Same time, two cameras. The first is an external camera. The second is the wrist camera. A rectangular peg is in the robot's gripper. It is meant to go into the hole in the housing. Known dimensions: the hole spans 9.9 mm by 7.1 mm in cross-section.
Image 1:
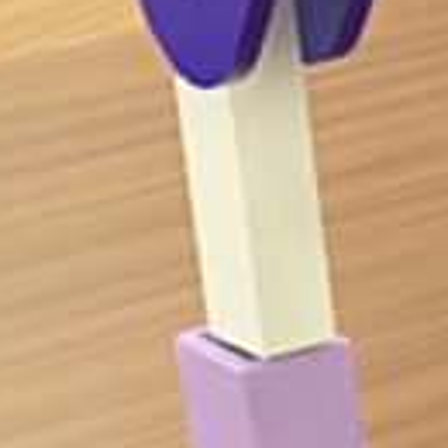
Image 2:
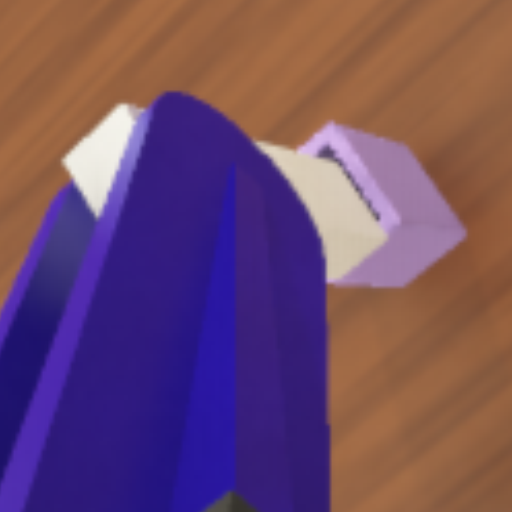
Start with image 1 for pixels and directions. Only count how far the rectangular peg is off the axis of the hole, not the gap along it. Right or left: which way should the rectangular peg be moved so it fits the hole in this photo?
left
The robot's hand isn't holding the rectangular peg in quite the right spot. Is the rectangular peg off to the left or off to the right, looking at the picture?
It's off to the right.
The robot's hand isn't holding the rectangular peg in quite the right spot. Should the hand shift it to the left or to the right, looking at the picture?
It should shift it to the left.
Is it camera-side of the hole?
Yes.
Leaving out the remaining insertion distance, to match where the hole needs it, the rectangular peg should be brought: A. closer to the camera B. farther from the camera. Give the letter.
B
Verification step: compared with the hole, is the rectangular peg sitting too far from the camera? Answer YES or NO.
NO
